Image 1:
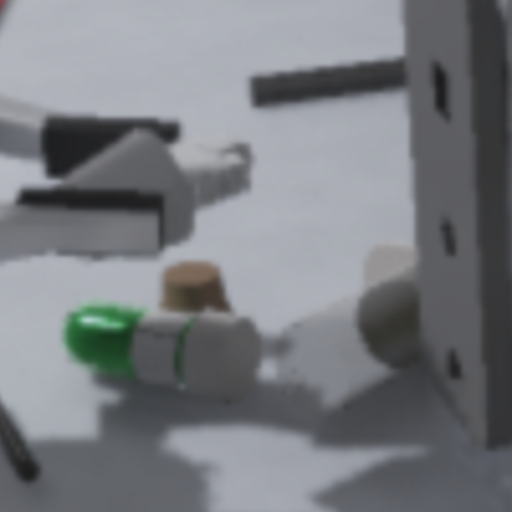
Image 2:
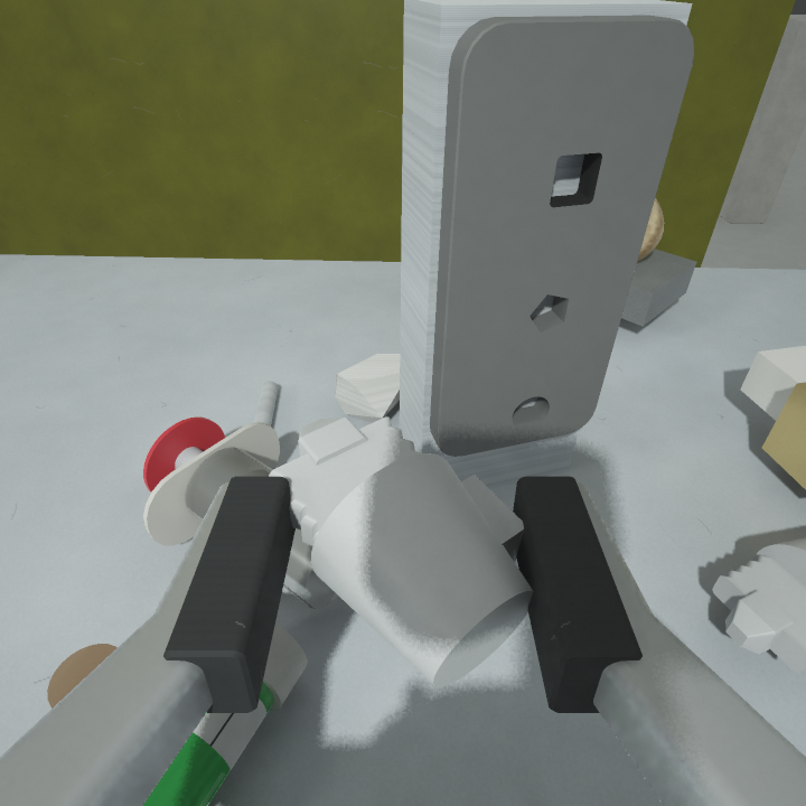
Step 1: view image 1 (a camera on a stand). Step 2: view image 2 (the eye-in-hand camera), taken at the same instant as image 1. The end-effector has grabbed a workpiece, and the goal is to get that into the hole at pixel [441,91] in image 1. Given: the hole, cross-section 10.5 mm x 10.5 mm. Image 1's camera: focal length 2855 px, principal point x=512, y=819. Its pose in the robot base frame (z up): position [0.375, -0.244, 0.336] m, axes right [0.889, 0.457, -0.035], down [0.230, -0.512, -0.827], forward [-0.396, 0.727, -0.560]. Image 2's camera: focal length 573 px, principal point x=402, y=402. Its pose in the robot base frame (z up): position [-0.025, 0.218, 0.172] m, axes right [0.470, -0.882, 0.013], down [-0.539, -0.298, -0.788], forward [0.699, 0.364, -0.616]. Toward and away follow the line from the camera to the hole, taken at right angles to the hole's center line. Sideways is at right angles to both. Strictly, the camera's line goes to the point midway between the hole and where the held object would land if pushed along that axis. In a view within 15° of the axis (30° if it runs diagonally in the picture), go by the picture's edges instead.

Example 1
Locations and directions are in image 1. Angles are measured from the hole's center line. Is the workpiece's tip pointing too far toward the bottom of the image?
No

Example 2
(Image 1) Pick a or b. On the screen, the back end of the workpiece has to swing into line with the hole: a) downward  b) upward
b

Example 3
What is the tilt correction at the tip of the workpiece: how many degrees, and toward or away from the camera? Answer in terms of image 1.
17° toward the camera

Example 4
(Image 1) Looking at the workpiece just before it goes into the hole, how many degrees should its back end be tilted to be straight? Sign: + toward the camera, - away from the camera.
-17°

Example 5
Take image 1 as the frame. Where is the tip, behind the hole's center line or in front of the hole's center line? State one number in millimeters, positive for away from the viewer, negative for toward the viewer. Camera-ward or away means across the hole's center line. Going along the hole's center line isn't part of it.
69.6

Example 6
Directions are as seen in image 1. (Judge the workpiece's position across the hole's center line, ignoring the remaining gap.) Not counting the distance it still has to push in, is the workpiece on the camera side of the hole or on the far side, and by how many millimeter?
On the far side, 69.6 mm.

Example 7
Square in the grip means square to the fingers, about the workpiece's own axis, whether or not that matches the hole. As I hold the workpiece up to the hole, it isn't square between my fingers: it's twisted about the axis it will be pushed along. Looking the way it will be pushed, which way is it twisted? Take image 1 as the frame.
Clockwise

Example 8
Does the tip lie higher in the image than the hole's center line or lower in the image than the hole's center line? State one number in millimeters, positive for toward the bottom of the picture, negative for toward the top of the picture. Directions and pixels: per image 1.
6.5

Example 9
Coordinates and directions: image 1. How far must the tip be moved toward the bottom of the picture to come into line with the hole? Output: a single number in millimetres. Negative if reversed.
-6.5
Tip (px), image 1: x=247, y=151
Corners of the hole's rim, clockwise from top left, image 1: x=432, y=57, x=447, y=74, x=449, y=124, x=435, y=107
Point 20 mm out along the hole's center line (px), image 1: x=345, y=105
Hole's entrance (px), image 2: x=575, y=180
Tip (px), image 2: x=312, y=431
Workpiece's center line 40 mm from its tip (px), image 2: x=456, y=604
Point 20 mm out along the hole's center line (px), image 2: x=632, y=213
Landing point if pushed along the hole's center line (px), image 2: x=289, y=349
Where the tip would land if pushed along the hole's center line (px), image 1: x=368, y=133
